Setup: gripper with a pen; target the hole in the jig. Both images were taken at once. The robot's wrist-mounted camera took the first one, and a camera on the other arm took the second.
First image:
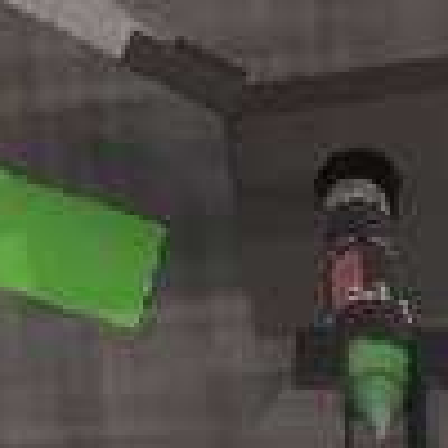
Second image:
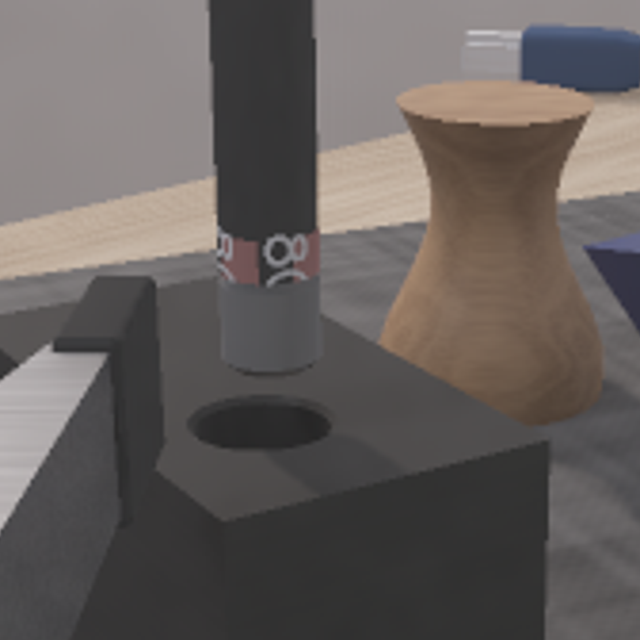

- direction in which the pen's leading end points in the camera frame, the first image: [0.00, -0.31, 0.95]
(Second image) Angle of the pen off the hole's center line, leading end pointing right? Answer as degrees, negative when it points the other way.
0
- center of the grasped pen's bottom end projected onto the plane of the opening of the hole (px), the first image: (353, 199)
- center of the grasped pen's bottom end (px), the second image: (271, 363)
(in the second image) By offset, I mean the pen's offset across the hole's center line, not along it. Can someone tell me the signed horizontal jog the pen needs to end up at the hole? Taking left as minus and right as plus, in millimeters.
-1 mm
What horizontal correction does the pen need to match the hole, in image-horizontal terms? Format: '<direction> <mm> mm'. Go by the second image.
left 1 mm
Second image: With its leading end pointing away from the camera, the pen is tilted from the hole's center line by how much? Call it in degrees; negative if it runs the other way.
0
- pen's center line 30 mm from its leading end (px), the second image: (263, 58)
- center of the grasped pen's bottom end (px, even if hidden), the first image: (354, 208)
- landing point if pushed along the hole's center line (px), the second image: (273, 421)
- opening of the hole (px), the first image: (356, 193)
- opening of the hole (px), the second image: (262, 422)
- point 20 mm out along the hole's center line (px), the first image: (359, 224)
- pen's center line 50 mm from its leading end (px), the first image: (365, 299)
